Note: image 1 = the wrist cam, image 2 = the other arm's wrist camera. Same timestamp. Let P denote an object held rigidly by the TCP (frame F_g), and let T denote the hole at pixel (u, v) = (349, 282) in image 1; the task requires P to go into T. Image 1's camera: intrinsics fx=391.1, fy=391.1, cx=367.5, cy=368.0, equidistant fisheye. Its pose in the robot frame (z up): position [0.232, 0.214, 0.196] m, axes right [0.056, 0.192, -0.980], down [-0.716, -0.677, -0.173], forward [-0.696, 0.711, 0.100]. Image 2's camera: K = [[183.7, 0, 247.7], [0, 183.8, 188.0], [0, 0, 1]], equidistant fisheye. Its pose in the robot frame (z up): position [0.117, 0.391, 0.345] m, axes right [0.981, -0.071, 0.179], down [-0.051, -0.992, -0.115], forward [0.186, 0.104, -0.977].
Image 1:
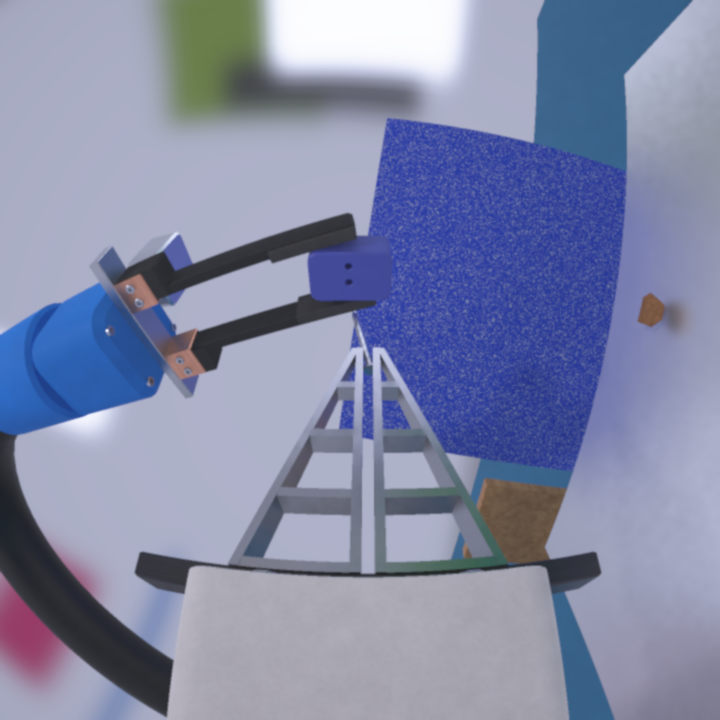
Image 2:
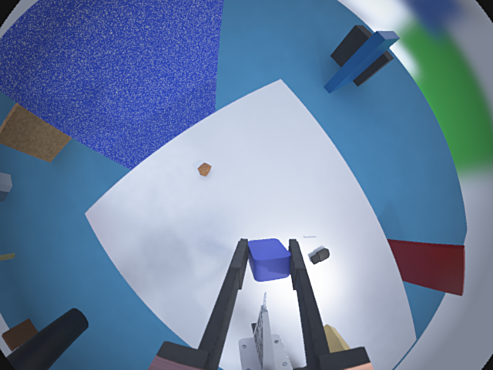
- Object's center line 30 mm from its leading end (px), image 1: (370, 368)
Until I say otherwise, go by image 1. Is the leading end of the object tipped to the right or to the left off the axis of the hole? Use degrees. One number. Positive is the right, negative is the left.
-12
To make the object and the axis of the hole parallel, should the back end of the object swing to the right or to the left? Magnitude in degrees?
Left, 12 deg
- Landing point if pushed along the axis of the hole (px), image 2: (265, 267)
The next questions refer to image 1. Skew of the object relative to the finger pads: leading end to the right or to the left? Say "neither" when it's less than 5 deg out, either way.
Left
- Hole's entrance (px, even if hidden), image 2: (264, 269)
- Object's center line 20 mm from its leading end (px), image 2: (264, 306)
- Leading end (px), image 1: (353, 311)
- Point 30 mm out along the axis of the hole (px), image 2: (264, 301)
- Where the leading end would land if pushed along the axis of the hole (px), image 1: (354, 279)
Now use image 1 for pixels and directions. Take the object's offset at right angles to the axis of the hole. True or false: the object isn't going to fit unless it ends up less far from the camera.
False
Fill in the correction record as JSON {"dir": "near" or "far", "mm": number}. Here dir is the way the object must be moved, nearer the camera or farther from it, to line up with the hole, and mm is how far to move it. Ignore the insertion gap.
{"dir": "far", "mm": 1.6}
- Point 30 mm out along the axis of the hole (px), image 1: (345, 328)
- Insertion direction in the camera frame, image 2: [-0.04, -1.00, -0.09]
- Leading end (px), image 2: (265, 291)
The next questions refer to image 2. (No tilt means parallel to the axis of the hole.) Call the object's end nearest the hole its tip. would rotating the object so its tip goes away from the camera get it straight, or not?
yes
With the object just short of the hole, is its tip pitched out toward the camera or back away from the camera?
Out toward the camera
